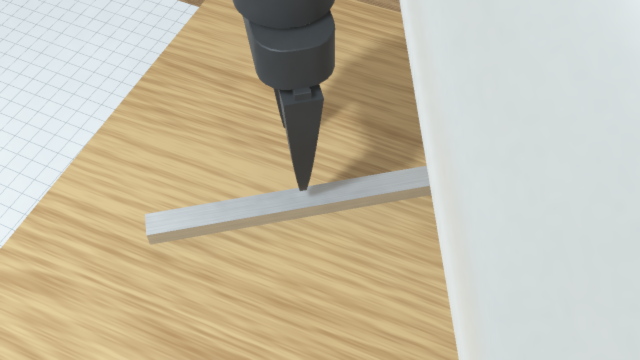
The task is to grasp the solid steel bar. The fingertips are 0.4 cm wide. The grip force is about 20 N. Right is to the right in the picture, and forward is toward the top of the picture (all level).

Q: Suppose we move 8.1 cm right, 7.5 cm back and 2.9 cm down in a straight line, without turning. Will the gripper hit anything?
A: Yes.
